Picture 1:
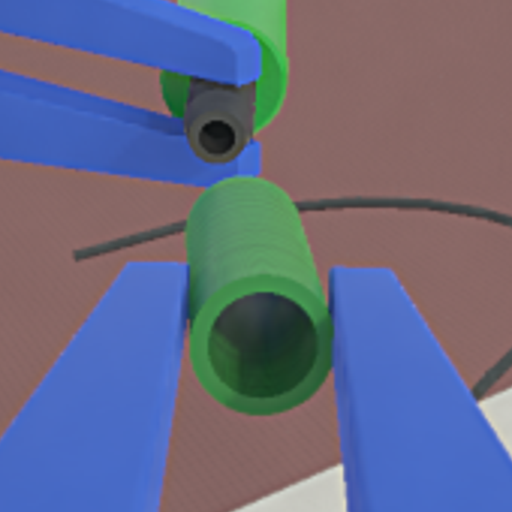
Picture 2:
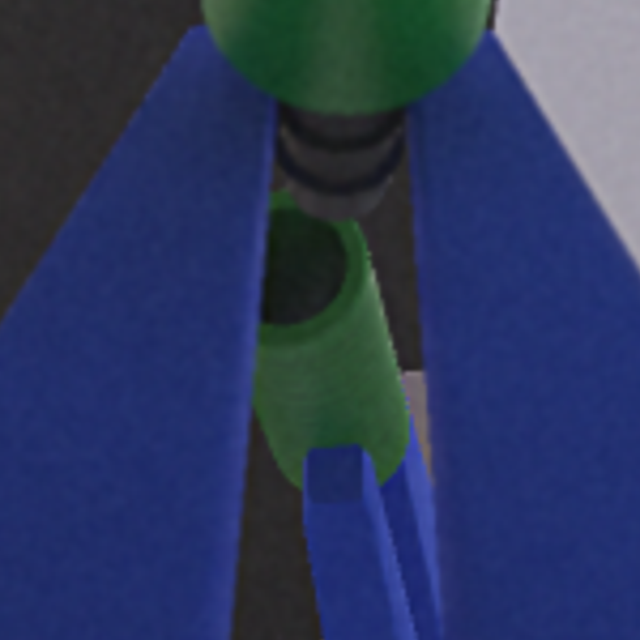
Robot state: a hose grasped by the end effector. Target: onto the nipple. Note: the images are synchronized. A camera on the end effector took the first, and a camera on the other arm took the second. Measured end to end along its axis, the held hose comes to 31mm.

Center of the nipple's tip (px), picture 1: x=217, y=137
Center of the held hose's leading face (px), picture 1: x=243, y=231
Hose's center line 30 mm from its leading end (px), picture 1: x=262, y=340
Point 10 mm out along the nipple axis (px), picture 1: x=213, y=172
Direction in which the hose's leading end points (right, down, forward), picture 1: [-0.07, -0.14, 0.99]
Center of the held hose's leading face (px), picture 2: x=285, y=265
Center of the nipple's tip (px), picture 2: x=336, y=174
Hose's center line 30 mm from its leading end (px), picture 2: x=338, y=423
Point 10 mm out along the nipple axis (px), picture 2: x=332, y=254
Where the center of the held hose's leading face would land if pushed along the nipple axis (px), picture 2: x=288, y=126
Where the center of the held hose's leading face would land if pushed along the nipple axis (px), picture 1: x=246, y=163
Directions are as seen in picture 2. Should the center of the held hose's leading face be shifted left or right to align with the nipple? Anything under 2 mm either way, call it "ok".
Right
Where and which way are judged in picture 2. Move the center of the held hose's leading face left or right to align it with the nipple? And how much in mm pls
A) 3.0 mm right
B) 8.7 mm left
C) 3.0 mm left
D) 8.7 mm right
A
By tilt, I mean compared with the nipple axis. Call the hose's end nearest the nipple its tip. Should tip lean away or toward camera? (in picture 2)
away
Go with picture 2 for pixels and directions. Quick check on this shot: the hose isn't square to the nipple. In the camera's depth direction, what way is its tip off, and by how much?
Toward the camera, 4°
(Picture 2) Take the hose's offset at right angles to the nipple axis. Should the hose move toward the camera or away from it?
toward
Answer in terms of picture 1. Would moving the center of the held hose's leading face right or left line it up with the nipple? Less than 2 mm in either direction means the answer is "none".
Left
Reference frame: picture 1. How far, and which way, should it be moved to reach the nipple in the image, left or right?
3.4 mm left
